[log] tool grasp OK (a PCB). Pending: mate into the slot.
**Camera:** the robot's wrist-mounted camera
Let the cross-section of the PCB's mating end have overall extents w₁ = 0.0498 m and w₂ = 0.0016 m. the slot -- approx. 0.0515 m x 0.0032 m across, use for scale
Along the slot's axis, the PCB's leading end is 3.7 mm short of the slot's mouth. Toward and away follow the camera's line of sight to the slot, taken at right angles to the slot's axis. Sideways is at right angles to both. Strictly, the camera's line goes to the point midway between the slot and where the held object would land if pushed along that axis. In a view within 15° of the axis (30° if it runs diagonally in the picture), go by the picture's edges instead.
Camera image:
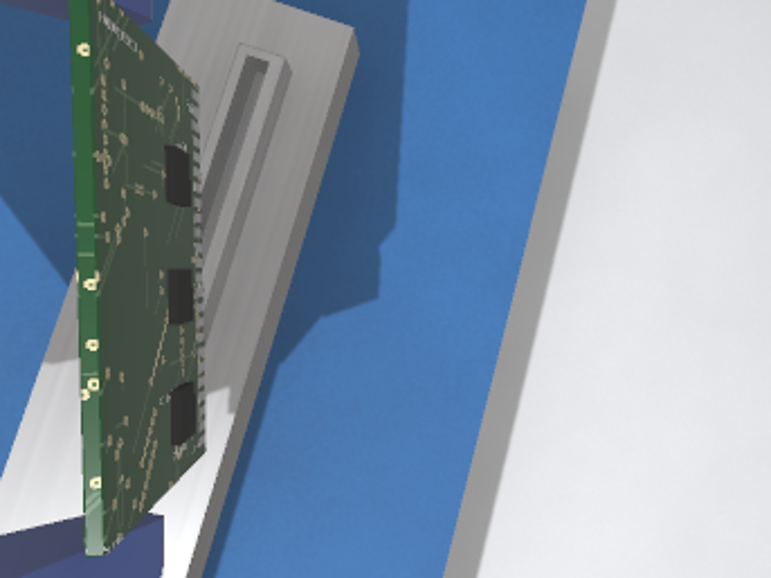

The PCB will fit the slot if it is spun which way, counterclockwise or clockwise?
clockwise
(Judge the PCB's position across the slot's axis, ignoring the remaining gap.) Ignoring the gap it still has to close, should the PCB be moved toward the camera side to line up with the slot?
No
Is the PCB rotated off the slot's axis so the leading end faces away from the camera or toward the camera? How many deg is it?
away, 7 deg
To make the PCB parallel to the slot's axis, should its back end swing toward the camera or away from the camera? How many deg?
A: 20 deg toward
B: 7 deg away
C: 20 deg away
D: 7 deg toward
B
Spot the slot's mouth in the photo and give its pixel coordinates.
(204, 222)
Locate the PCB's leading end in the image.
(196, 270)
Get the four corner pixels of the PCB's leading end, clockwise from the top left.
(185, 89), (199, 90), (206, 447), (193, 447)
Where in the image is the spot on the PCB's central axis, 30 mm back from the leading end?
(116, 272)
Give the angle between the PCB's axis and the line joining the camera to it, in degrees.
12 deg
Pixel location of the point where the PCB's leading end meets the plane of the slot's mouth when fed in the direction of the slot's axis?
(204, 274)
